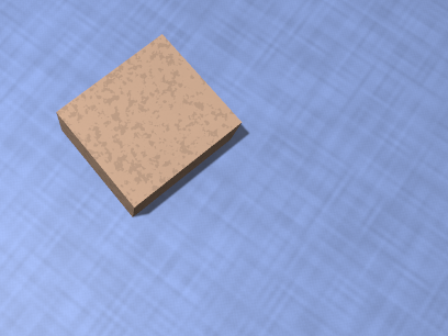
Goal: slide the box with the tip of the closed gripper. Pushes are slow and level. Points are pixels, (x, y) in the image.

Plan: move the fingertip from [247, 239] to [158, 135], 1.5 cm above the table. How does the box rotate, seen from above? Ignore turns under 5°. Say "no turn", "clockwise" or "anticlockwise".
no turn
